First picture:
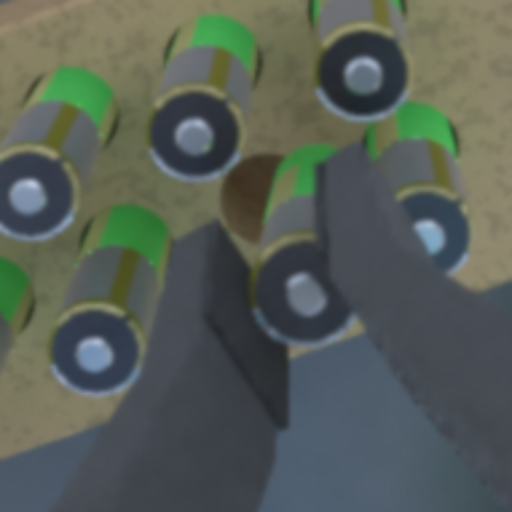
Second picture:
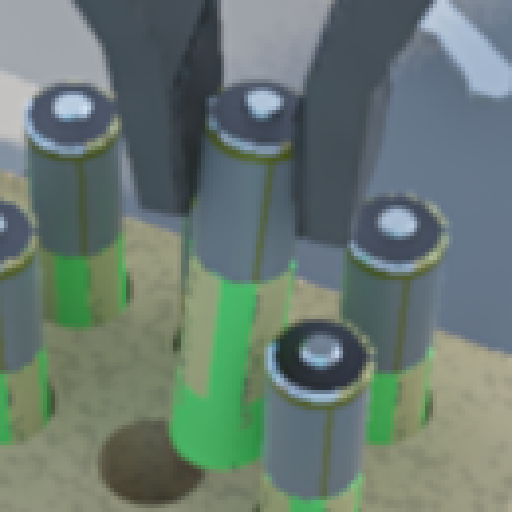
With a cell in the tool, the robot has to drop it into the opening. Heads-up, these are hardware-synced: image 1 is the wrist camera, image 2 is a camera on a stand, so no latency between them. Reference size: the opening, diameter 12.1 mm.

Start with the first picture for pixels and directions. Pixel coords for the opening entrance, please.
[267, 199]
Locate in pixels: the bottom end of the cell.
[318, 186]
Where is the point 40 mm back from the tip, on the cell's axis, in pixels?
[307, 279]
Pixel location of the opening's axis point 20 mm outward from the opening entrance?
[262, 263]
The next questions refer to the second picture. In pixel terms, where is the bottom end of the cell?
[219, 436]
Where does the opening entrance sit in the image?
[152, 462]
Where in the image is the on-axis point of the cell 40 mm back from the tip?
[257, 145]
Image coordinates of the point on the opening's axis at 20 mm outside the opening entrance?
[150, 345]
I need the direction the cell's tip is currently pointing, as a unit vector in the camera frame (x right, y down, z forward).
[-0.06, 0.65, 0.75]
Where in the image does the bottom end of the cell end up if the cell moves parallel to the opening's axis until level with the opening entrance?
[219, 475]
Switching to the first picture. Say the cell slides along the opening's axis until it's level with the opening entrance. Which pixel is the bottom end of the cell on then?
[318, 167]
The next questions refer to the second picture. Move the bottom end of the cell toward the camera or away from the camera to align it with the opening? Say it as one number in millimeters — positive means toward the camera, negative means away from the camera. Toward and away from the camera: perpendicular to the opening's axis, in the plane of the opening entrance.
-1.7
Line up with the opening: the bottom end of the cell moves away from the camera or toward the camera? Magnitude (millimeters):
Away, 1.7 mm
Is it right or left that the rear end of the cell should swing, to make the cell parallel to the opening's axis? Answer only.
Left
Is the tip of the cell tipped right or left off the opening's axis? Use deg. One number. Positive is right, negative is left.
-4
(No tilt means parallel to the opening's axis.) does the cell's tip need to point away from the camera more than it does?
yes
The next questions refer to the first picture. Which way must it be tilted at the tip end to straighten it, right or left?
left
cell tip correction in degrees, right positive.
-2
